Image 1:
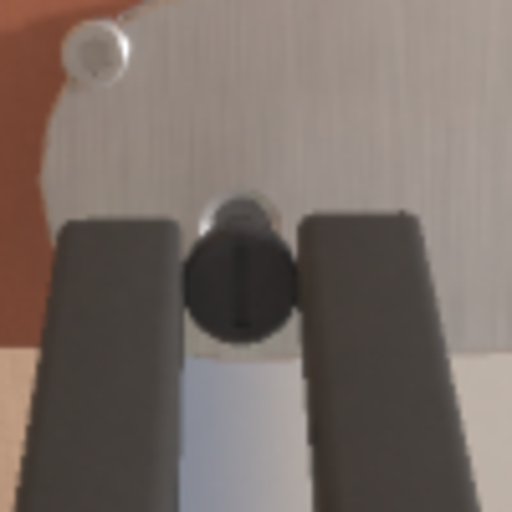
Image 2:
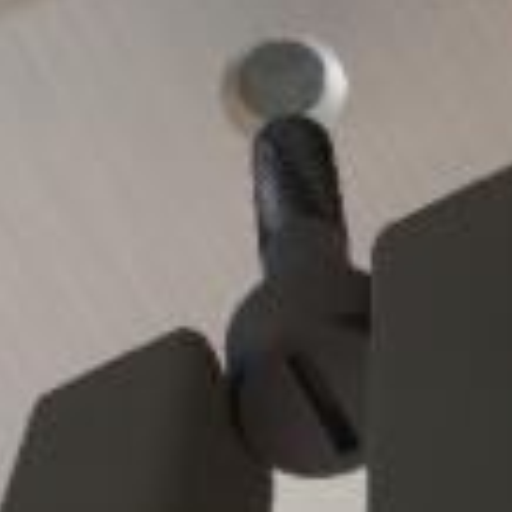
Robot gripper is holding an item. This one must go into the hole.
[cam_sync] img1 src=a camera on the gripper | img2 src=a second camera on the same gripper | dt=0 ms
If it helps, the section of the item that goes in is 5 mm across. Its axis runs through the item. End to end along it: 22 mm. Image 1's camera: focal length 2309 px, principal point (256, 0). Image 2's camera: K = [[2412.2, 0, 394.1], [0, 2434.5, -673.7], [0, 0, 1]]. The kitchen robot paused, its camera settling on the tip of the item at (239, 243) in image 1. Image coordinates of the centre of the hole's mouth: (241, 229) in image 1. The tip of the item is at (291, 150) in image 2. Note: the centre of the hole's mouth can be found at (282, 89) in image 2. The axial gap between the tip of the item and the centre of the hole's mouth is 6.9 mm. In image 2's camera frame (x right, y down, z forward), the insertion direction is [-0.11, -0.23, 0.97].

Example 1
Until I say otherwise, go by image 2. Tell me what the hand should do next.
It's lined up and straight, so push it straight in.
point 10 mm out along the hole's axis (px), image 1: (242, 247)
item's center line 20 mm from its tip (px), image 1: (240, 282)
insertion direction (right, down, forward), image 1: [-0.02, -0.06, 1.00]
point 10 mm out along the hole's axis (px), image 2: (293, 184)
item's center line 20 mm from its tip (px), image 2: (320, 374)
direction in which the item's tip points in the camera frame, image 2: [-0.11, -0.23, 0.97]
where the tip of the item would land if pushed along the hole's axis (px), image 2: (284, 86)
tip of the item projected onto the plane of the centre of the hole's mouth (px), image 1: (239, 230)

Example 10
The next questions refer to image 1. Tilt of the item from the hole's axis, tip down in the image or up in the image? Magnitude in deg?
0 degrees
